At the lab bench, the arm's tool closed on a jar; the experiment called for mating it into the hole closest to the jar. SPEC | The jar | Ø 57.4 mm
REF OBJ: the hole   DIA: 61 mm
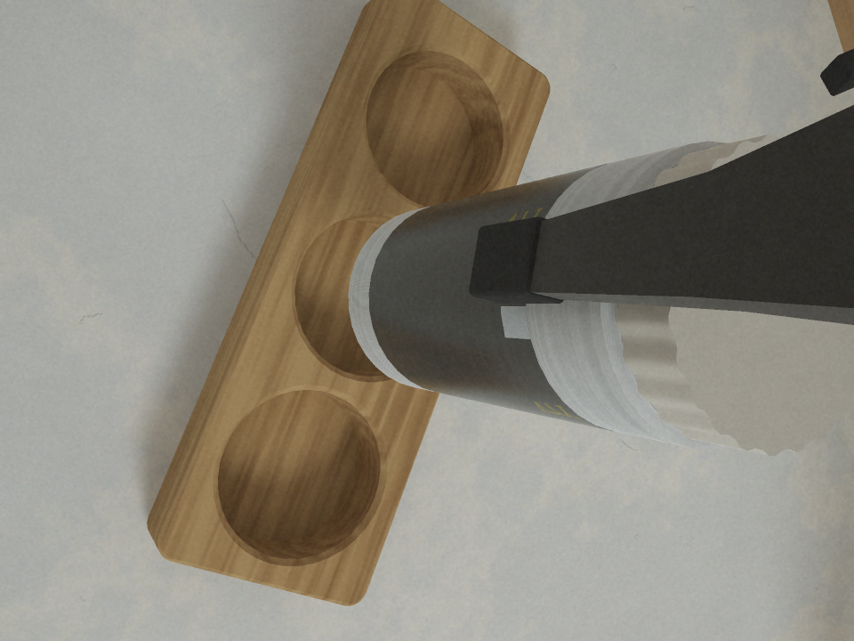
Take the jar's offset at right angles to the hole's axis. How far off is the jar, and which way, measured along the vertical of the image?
1.5 mm toward the bottom

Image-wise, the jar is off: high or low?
Low
